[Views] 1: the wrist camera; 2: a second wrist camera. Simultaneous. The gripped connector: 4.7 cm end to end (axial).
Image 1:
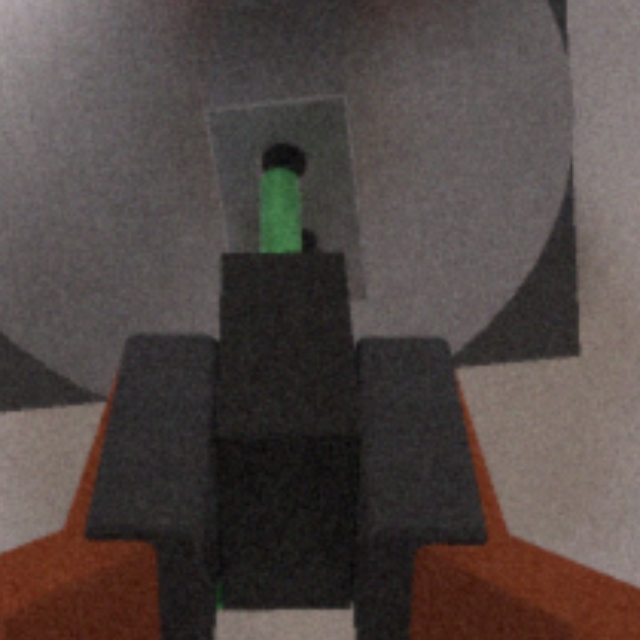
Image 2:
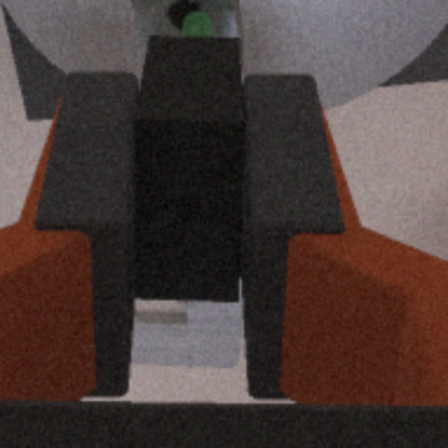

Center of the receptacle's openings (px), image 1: (289, 208)
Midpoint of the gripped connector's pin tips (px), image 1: (279, 222)
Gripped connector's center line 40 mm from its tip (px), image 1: (286, 473)
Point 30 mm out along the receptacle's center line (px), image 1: (289, 342)
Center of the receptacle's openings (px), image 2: (189, 47)
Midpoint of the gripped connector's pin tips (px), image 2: (197, 57)
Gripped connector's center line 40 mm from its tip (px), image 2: (189, 184)
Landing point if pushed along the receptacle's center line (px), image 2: (197, 46)
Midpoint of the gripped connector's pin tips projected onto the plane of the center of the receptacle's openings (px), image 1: (279, 209)
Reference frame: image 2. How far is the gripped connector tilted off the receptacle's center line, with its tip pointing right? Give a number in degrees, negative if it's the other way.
1.5
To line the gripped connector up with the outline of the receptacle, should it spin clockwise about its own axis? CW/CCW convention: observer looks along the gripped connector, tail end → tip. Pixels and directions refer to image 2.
No
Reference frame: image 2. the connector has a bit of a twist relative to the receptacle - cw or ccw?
cw
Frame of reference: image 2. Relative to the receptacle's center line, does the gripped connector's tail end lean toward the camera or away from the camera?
Toward
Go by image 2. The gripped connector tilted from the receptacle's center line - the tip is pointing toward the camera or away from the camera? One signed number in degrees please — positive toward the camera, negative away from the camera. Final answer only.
-9.3
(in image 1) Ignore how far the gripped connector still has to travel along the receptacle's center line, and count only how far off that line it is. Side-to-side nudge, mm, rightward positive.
1.3 mm
